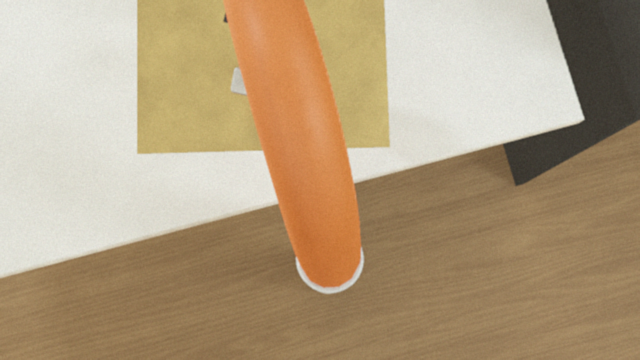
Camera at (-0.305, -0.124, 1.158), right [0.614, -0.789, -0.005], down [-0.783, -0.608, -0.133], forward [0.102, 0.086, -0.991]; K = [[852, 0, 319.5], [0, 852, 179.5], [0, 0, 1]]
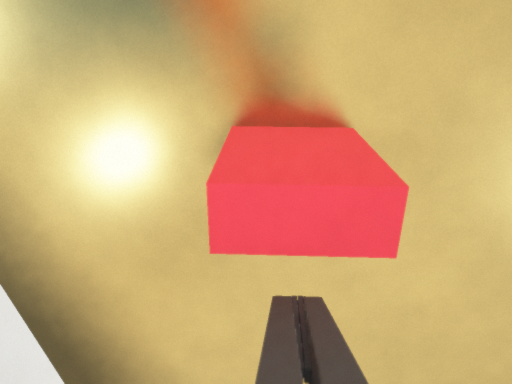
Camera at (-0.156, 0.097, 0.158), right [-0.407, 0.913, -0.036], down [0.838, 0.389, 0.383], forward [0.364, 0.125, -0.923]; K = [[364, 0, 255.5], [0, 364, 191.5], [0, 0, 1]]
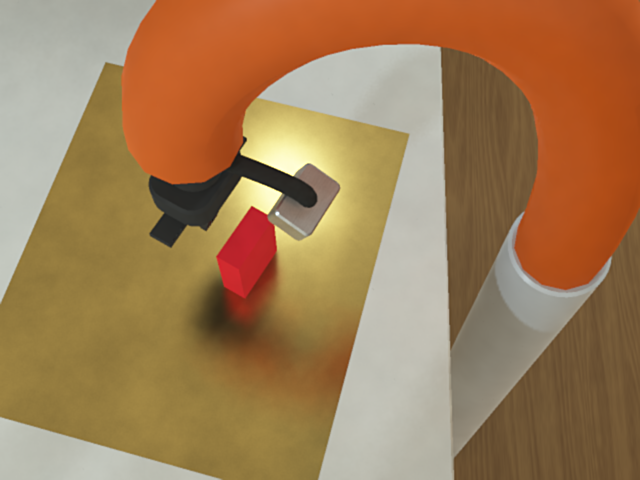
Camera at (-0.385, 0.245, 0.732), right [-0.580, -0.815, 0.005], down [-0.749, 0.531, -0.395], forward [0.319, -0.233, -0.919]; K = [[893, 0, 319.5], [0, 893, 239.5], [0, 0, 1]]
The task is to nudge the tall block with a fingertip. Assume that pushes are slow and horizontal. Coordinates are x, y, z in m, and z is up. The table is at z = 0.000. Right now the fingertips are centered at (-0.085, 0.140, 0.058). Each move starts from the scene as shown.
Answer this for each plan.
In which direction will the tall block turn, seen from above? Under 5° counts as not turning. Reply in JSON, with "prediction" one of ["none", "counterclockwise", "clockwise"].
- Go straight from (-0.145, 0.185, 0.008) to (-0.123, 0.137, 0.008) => {"prediction": "none"}
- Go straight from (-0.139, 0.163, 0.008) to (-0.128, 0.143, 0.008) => {"prediction": "none"}
